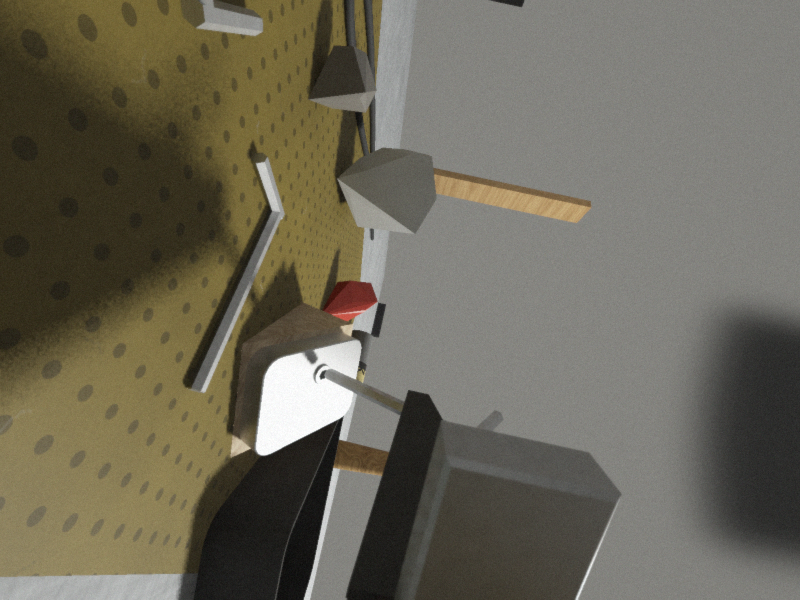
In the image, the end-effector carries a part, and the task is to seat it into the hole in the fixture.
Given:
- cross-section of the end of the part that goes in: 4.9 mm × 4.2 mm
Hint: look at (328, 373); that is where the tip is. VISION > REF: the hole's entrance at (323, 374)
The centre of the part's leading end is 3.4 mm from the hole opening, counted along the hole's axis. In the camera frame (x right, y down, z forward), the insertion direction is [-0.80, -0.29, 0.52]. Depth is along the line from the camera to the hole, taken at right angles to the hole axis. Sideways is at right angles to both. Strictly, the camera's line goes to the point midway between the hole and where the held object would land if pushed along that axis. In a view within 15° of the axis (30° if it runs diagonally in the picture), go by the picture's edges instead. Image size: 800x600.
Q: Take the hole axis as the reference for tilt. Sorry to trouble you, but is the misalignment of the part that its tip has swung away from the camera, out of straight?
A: Yes

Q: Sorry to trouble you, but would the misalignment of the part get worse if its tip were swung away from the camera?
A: Yes

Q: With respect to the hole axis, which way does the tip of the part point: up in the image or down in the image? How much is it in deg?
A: 3° down

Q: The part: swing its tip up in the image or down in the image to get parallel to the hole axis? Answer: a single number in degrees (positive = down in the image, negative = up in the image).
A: -3
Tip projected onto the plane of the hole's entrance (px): (322, 370)
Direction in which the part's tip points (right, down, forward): [-0.80, -0.21, 0.57]

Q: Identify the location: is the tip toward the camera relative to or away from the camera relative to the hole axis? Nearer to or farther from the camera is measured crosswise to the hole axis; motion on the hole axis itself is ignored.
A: Toward
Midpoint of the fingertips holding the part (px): (414, 407)

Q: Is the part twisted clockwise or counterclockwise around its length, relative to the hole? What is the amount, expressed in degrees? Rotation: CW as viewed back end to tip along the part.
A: Can't tell exactly from this view: somewhere between 15° clockwise and 19° counterclockwise. I'd look again from closer, or from another side.
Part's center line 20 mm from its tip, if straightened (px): (364, 393)
